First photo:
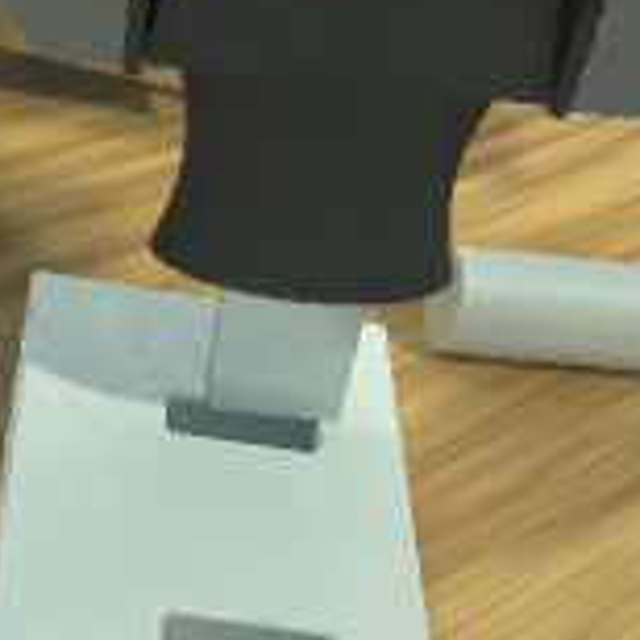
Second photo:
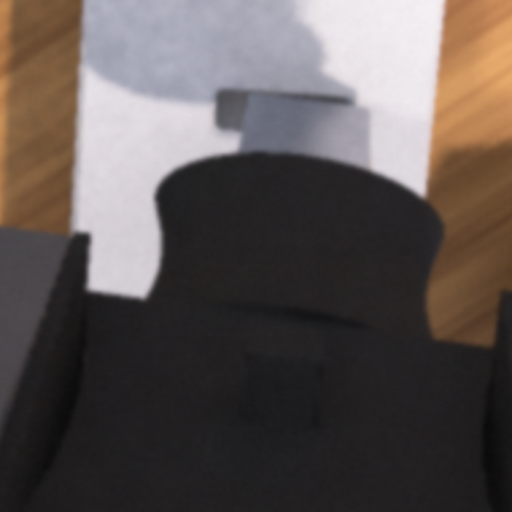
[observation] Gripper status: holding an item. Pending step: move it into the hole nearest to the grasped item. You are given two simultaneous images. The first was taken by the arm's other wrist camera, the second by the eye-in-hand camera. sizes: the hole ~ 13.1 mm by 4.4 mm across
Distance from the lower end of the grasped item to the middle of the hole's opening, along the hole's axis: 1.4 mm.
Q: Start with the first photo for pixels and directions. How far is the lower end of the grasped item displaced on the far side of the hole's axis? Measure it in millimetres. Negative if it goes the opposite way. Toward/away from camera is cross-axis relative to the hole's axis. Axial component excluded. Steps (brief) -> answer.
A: The first photo: leading end at [271, 404], hole at [241, 421]
The second photo: leading end at [308, 114], hole at [282, 116]
Let g be the gap along the axis, d the offset away from the first photo's camera, and s the offset to the right in the first photo
s ≈ 2.0 mm
In the first photo it looks 2.2 mm out along the axis: 0.74 g + 0.67 d - 0.01 s = 2.2
In the second photo it looks -0.2 mm out along the axis: 0.5 g - 0.82 d + 0.27 s = -0.2
Solving: g = 1.4 mm, d = 1.8 mm
=> 1.8

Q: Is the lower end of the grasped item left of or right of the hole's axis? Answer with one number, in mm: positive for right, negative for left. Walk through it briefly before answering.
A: Leading end at [271, 404], hole at [241, 421]
Gap along the axis ≈ 1.4 mm
Pushed straight in, it lands at [267, 415]
Its miss has a component of 23.3 px right
Scale that way ≈ 11.54 px/mm
Offset = 23.3 / 11.54 = 2.0 mm
=> 2.0

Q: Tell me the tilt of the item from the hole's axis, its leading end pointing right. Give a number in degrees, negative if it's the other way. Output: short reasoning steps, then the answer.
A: Leading end at [271, 404]
30 mm back along its center line: [330, 109]
If it were straight, that would be at [362, 112]
The difference has a component of 31.9 px left
At about 13.56 px/mm, that's 31.9 / 13.56 = 2.4 mm
Its tail end leans asin(2.4 / 30) = 5° that way, so its leading end points right
=> 5

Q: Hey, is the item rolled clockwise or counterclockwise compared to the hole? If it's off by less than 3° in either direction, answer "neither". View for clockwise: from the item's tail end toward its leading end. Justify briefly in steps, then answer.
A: Across its leading end, its midline runs from [207, 397] to [335, 410]
Matched to the hole, that would run from [207, 398] to [335, 410]
So it's rolled about 1° clockwise
=> neither

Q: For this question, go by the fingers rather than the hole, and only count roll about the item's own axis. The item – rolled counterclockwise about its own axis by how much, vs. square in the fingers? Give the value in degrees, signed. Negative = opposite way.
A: 0

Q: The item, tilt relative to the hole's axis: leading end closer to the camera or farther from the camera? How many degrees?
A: 1° farther
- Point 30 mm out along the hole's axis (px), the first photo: [328, 132]
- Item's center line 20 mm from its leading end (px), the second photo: [295, 245]
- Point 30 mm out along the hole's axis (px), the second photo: [287, 332]
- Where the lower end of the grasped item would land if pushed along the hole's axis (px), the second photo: [307, 106]
